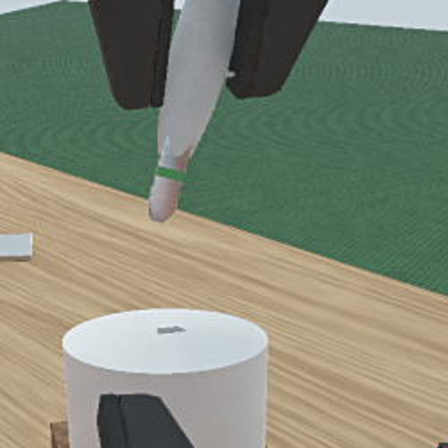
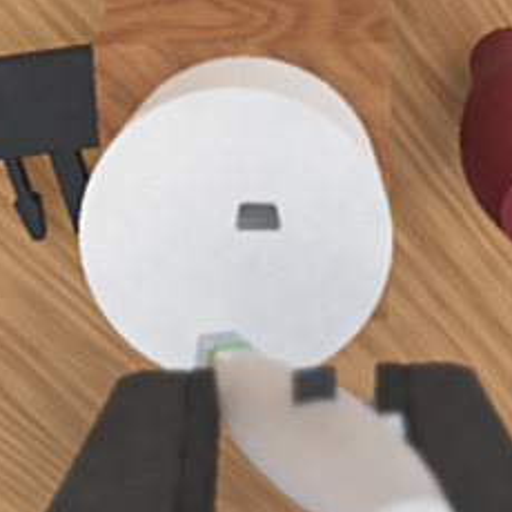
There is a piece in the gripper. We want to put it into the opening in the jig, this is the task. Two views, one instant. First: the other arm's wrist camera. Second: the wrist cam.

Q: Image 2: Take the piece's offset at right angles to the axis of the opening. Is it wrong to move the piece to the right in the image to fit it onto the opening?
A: No
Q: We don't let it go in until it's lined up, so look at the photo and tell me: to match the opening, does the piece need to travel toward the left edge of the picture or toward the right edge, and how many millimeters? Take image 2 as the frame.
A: Toward the right edge, 2.7 mm
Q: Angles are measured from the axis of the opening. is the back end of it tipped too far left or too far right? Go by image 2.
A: right
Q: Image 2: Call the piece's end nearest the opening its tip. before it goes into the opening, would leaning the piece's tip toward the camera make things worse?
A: no
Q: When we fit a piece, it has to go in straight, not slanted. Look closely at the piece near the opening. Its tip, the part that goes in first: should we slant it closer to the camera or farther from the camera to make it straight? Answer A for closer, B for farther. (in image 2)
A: A
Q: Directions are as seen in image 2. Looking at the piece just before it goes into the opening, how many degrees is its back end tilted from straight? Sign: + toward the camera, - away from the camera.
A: +12.6°
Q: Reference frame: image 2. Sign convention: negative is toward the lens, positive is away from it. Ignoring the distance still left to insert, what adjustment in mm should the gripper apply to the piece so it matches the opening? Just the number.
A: -7.0
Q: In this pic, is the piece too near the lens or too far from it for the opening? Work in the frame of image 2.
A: Too far
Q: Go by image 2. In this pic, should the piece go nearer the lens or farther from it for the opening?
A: Nearer
